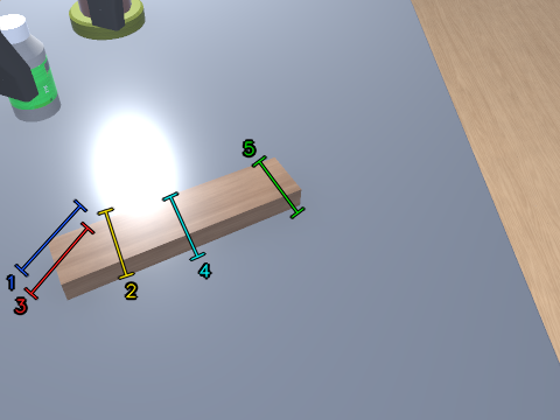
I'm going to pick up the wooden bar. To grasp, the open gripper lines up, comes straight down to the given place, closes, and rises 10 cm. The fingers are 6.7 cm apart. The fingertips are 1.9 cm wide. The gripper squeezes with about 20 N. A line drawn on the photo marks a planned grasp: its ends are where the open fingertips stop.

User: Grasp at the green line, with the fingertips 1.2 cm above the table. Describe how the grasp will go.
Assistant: It's held firmly, and lifts cleanly.
